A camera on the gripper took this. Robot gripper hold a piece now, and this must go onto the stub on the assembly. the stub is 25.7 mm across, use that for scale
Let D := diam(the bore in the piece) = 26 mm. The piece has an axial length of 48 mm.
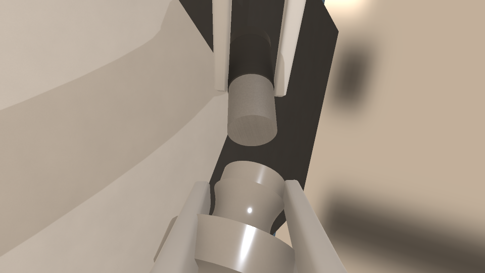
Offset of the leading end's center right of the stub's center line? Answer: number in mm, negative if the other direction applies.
0.3

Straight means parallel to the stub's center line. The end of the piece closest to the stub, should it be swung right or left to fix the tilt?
It should be swung left.

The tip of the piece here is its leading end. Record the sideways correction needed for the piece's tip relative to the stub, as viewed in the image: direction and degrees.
Left, 16°

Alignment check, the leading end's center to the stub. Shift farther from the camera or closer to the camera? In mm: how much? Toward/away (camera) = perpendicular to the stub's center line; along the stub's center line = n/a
2.3 mm closer

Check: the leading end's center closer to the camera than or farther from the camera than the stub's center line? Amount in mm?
2.3 mm farther

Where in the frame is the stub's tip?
[252, 131]

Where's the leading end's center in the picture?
[254, 179]

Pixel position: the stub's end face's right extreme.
[277, 130]

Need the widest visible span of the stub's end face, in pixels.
50

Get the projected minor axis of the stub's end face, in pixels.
31

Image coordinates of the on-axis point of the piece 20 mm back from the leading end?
[242, 218]

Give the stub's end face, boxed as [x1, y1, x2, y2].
[227, 115, 277, 146]

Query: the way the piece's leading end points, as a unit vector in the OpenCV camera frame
[0.27, -0.77, 0.58]

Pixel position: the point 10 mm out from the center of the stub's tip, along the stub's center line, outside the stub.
[252, 147]

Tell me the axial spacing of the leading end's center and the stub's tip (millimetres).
26.5

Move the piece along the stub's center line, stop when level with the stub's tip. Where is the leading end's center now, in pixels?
[253, 134]

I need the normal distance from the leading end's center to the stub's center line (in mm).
2.3
